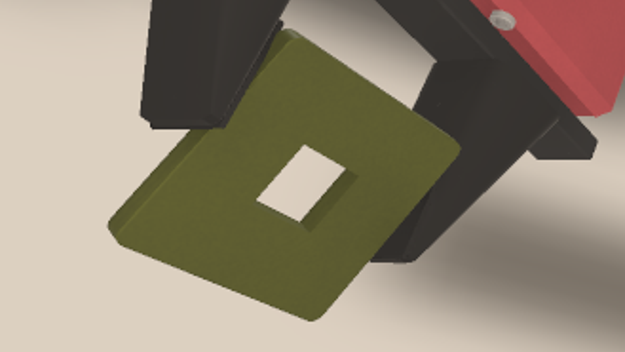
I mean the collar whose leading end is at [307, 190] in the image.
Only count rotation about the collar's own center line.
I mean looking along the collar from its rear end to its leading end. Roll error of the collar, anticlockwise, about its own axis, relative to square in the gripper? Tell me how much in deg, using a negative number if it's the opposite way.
-6
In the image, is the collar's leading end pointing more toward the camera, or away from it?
toward
